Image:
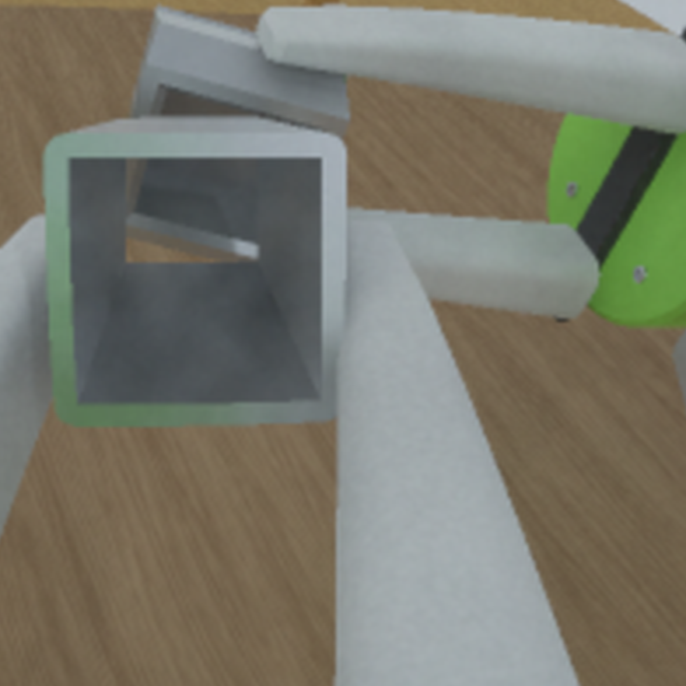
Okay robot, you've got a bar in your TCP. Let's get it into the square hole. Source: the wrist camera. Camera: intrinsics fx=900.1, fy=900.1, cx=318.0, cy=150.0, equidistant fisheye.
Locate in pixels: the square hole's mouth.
(220, 178)
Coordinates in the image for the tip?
(191, 196)
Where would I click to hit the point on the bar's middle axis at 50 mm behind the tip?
(193, 235)
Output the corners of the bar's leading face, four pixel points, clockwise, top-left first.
(112, 118), (270, 118), (269, 273), (114, 274)
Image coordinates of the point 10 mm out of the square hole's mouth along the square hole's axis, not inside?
(217, 206)
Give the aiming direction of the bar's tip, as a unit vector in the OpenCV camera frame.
[-0.15, -0.05, 0.99]
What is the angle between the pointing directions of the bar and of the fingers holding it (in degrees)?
24 degrees
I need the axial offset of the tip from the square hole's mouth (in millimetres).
12.2 mm
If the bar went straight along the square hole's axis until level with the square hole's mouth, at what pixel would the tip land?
(196, 163)
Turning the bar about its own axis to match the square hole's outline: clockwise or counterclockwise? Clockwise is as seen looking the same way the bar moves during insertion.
clockwise
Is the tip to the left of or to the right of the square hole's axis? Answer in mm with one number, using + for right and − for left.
-5.2
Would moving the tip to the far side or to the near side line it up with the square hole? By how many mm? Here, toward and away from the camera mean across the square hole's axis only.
far side, 2.8 mm
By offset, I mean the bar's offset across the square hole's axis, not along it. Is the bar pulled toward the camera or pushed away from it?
pulled
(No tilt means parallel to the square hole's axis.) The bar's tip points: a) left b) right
a
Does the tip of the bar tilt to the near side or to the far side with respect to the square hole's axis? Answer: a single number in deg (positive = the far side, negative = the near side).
28
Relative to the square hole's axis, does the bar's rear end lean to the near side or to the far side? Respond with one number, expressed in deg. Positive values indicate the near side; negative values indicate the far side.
28
